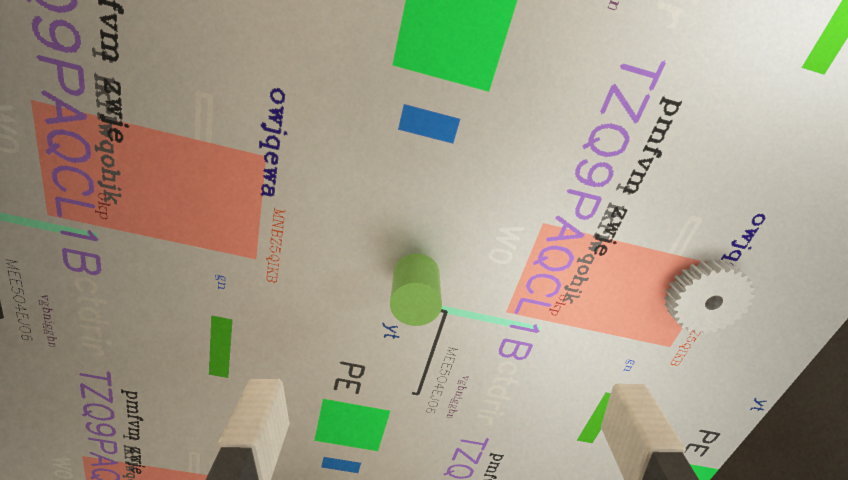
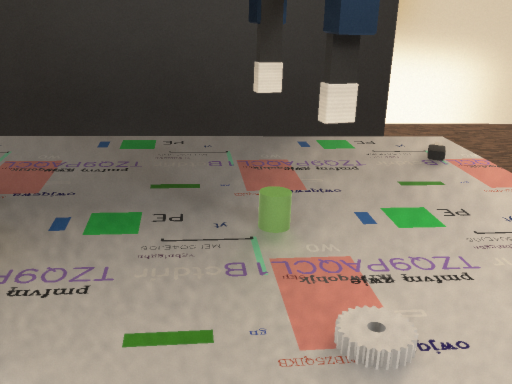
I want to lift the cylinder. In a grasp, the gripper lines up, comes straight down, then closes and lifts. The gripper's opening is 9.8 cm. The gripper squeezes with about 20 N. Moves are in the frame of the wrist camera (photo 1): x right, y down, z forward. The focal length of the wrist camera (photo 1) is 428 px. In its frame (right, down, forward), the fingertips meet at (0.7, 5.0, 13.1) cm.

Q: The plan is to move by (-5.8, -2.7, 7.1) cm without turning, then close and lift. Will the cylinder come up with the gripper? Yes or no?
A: No

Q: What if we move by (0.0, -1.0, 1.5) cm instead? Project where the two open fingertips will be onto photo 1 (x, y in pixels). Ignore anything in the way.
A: (300, 356) and (587, 360)

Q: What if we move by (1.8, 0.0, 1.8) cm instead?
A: (356, 382) and (636, 386)

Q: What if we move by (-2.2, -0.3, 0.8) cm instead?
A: (226, 385) and (529, 388)

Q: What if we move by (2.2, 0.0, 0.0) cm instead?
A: (359, 402) and (677, 406)

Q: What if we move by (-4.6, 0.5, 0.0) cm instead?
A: (134, 418) and (455, 422)

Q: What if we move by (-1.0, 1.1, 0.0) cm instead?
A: (253, 439) and (573, 443)
